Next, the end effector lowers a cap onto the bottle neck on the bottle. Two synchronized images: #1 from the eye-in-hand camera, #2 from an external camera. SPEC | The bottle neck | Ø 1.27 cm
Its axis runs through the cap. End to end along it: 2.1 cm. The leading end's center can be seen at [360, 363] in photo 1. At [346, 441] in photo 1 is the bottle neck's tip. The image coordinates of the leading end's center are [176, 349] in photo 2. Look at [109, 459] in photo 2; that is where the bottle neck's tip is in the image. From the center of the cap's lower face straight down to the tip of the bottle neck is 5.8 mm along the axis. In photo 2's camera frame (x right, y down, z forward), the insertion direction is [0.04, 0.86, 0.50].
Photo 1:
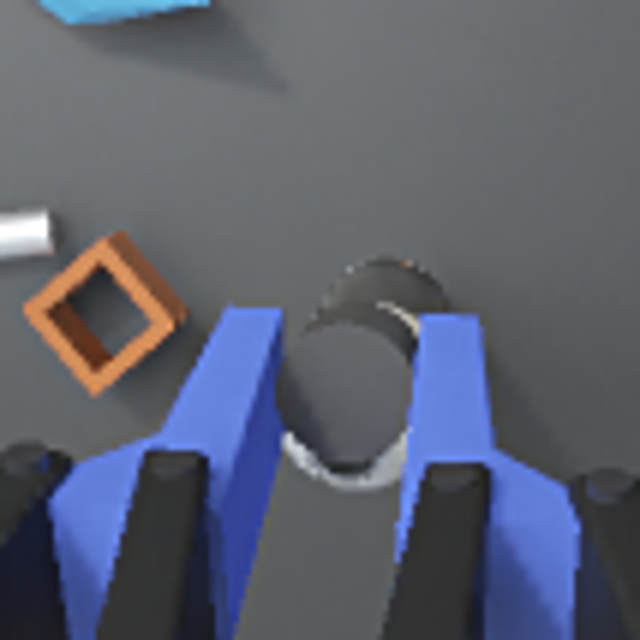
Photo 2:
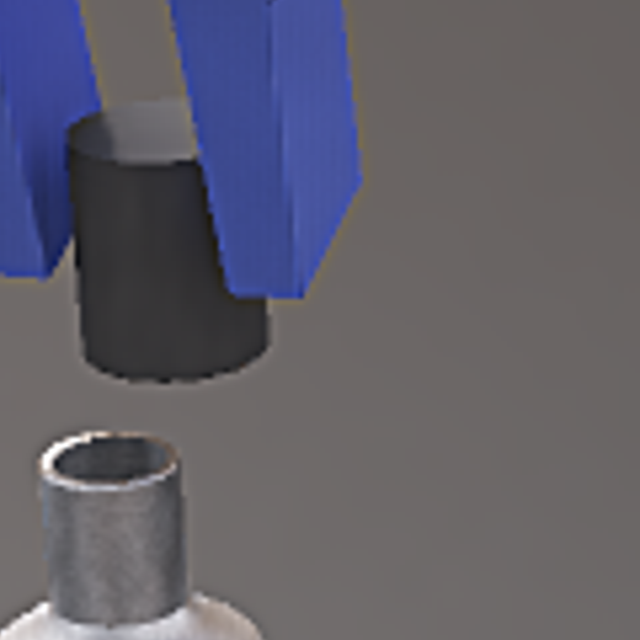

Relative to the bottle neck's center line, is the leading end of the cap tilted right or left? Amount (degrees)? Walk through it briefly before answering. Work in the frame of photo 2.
Leading end at [176, 349]
20 mm back along its center line: [161, 137]
If it were straight, that would be at [161, 139]
The difference has a component of 0.2 px left
At about 11.27 px/mm, that's 0.2 / 11.27 = 0.0 mm
Its rear end leans asin(0.0 / 20) = 0° that way
Answer: 0°

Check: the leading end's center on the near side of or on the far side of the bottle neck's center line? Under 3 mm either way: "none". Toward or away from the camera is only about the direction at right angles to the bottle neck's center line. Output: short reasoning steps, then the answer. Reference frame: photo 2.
Photo 2: leading end at [176, 349], bottle neck at [109, 459]
Photo 1: leading end at [360, 363], bottle neck at [346, 441]
Let g be the gap along the axis, d the offset away from photo 2's camera, and s the offset to the right in photo 2
s ≈ 6.7 mm
In photo 2 it looks 9.4 mm out along the axis: 0.92 g + 0.39 d = 9.4
In photo 1 it looks -10.4 mm out along the axis: 0.26 g - 0.74 d - 0.62 s = -10.4
Solving: g = 5.8 mm, d = 10.5 mm
Answer: far side
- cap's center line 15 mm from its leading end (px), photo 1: [349, 385]
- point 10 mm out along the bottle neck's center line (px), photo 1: [340, 459]
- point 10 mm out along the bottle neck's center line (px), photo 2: [101, 354]
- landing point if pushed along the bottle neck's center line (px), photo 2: [180, 408]
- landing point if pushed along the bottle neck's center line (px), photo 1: [363, 355]
